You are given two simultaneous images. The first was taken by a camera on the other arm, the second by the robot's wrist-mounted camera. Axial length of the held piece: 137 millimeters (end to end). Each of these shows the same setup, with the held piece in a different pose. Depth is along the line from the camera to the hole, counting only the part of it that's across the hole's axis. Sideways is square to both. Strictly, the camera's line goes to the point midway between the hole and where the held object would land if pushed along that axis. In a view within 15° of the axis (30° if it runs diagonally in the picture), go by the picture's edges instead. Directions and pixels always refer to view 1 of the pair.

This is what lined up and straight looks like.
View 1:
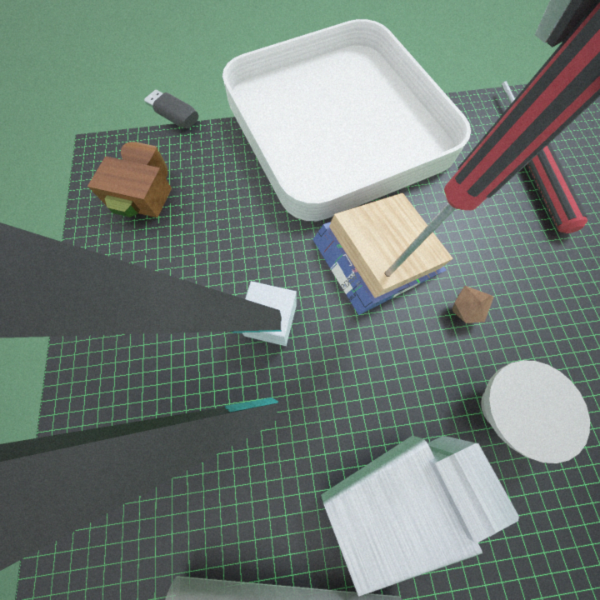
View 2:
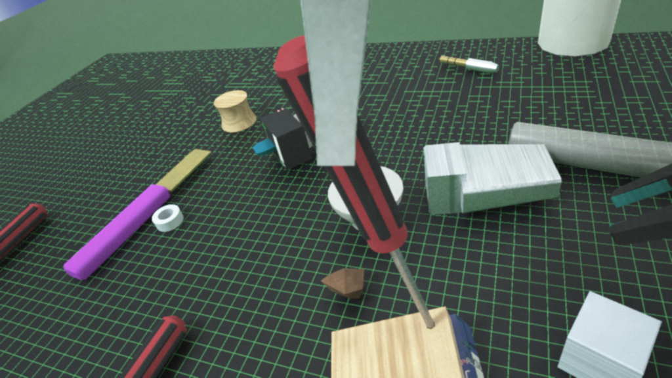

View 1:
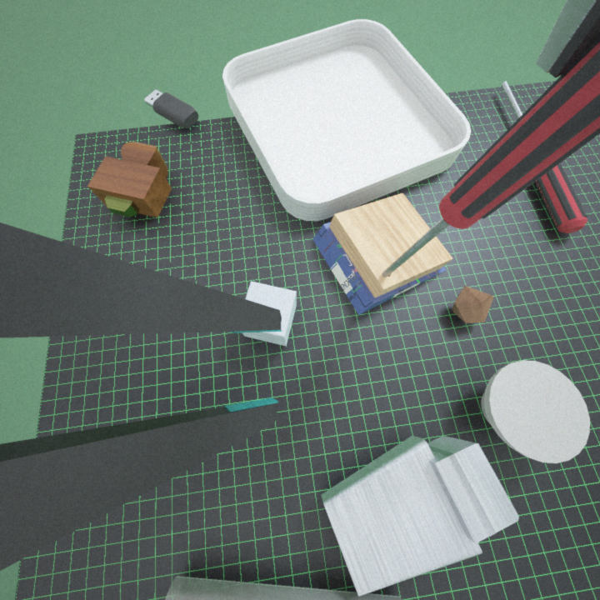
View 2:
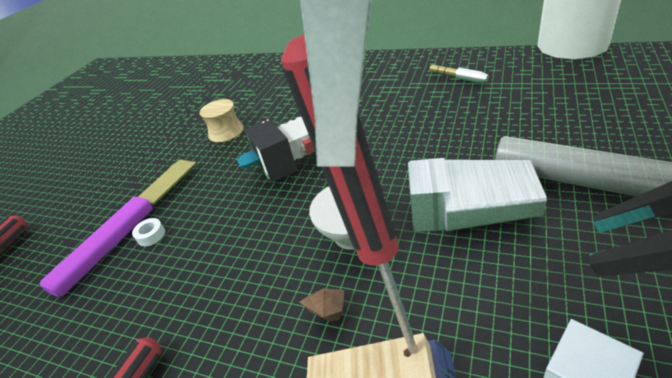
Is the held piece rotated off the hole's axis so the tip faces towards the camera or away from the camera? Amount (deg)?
Away, 6°

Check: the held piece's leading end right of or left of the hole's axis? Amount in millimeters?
Left, 0.9 mm

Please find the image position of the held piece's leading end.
(384, 274)

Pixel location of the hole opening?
(387, 273)

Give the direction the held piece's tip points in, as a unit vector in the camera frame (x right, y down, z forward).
[-0.15, 0.30, 0.94]

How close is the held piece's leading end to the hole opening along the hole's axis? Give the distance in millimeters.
0.7 mm

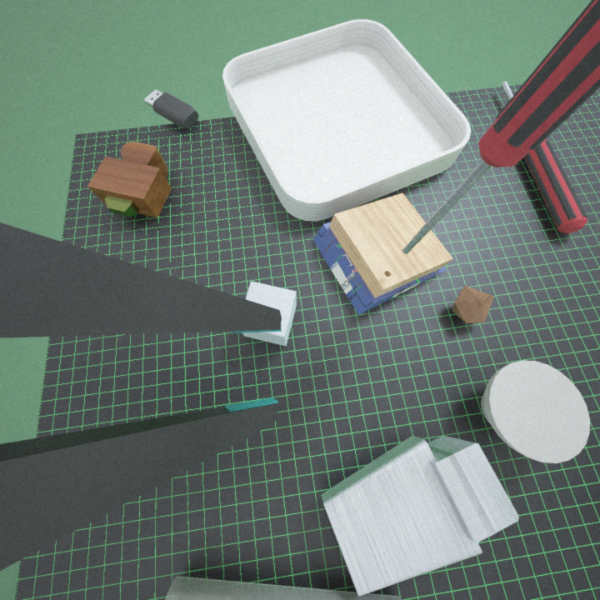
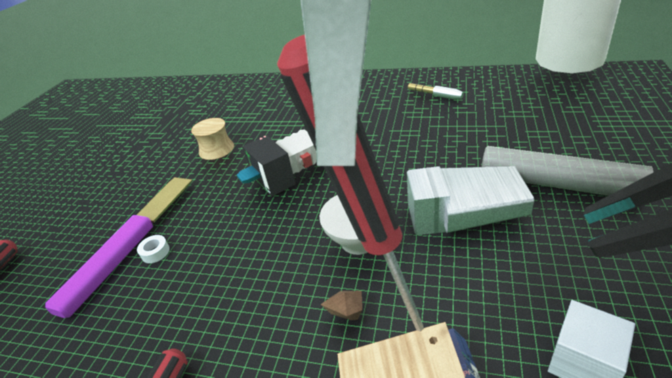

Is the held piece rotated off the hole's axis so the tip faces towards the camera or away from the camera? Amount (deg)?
0°

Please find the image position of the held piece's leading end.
(405, 251)

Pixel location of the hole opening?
(387, 273)

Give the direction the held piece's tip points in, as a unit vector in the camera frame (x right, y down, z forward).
[-0.18, 0.41, 0.89]

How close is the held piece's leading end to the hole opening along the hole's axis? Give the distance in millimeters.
17.5 mm

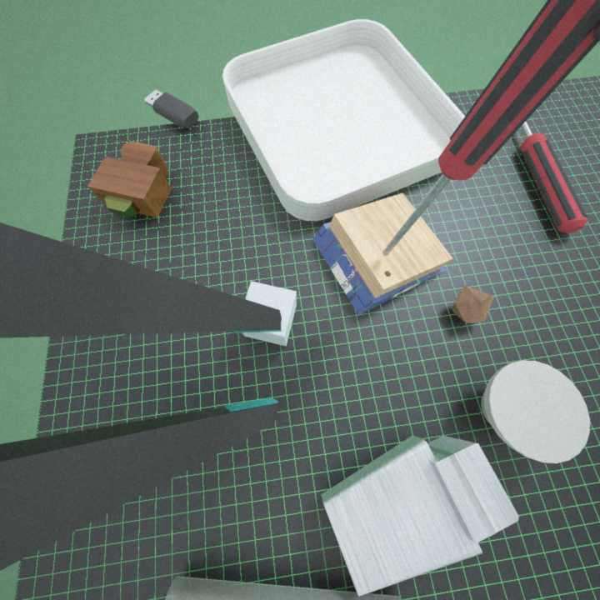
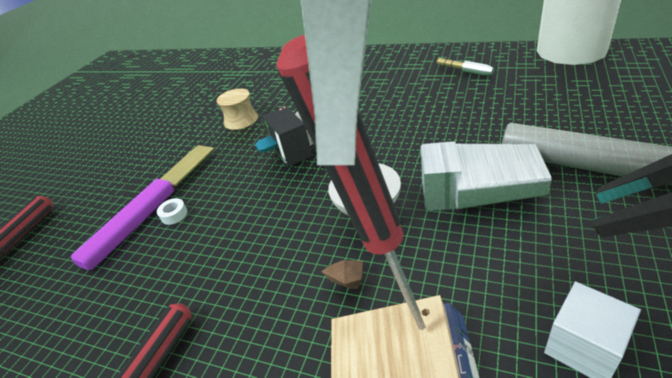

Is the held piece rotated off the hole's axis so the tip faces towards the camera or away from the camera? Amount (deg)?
Away, 1°

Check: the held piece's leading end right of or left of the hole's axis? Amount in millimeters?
Left, 8.8 mm

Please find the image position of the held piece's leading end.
(385, 253)

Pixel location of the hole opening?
(387, 273)

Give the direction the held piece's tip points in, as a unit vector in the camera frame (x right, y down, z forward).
[-0.16, 0.40, 0.90]

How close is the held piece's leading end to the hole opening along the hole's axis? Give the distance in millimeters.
5.3 mm
